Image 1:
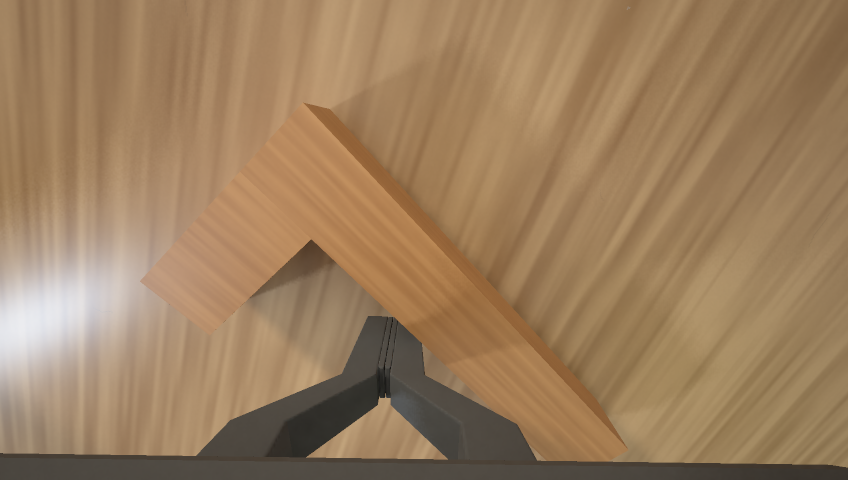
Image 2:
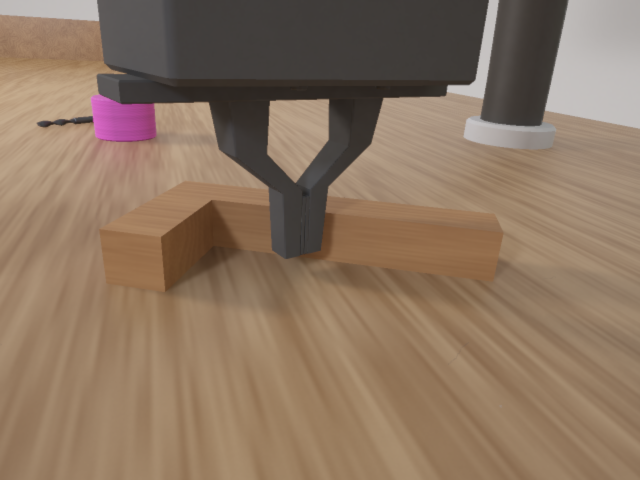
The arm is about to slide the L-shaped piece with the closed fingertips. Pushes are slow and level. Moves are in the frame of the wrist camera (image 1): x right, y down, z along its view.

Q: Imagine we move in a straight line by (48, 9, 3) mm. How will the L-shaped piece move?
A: It slides, and turns counterclockwise by about 15° (seen from above).

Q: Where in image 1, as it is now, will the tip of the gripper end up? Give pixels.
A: (536, 353)

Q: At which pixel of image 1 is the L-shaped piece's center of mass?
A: (412, 297)

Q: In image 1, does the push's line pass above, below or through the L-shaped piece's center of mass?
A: Below it

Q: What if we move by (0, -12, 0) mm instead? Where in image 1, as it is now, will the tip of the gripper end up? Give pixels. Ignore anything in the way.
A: (393, 292)
